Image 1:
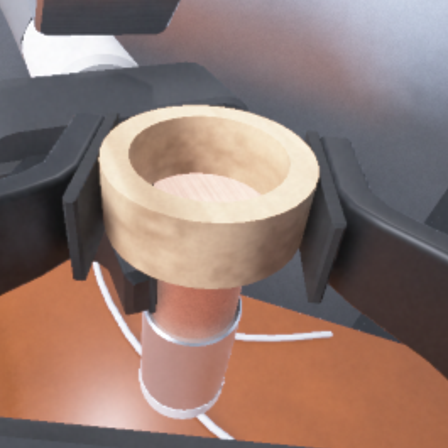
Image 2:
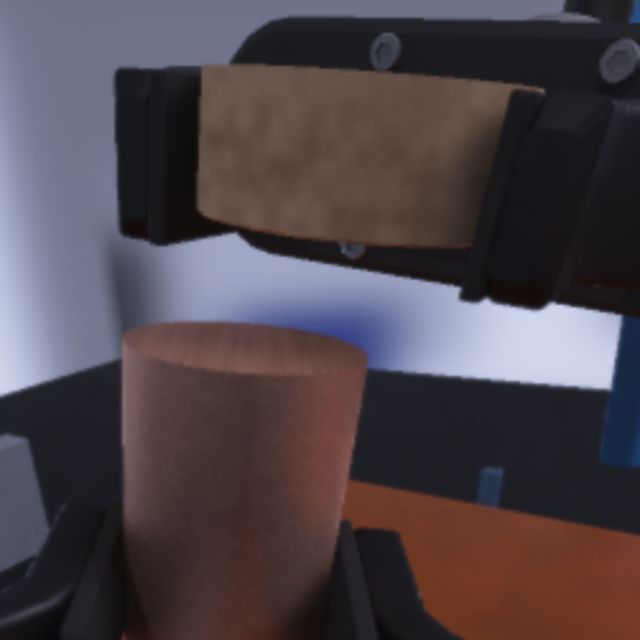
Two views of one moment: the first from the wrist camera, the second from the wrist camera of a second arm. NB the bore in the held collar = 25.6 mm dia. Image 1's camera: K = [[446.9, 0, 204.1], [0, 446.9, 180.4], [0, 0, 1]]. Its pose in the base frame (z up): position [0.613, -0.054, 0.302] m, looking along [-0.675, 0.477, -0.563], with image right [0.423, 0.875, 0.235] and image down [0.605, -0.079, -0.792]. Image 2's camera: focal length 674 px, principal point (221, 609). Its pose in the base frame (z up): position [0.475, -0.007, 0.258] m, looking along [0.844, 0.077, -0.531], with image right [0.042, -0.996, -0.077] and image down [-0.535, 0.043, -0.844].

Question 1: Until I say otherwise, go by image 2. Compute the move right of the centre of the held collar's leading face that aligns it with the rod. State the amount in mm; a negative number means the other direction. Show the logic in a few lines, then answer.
Leading end at (347, 220), rod at (245, 344)
Gap along the axis ≈ 11.0 mm
Pushed straight on, it lands at (332, 323)
Its miss has a component of 83.1 px right
Scale that way ≈ 8.96 px/mm
Offset = 83.1 / 8.96 = 9.3 mm
Answer: -9.3

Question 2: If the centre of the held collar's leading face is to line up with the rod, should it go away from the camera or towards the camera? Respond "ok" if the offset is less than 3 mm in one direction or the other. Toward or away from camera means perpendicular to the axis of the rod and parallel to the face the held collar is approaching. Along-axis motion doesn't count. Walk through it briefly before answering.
Image 2: leading end at (347, 220), rod at (245, 344)
Image 1: leading end at (204, 214), rod at (209, 190)
Let g be the gap along the axis, d the offset away from image 2's camera, and s the offset to the right in image 2
s ≈ 9.3 mm
In image 2 it looks 14.0 mm out along the axis: 0.98 g + 0.19 d - 0.01 s = 14.0
In image 1 it looks -4.4 mm out along the axis: 0.77 g - 0.57 d - 0.29 s = -4.4
Solving: g = 10.9 mm, d = 17.8 mm
Answer: Towards

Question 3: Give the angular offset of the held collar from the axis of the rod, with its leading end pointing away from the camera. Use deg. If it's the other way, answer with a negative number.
5
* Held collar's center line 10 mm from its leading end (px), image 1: (208, 166)
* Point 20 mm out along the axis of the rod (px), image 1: (220, 113)
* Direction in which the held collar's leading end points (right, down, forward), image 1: [-0.07, 0.82, 0.57]
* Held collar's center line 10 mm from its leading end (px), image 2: (364, 111)
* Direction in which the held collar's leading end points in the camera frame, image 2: [-0.06, 0.80, 0.60]
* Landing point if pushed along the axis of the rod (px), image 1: (198, 256)

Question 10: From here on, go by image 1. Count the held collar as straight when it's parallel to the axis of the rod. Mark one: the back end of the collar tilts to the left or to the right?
left
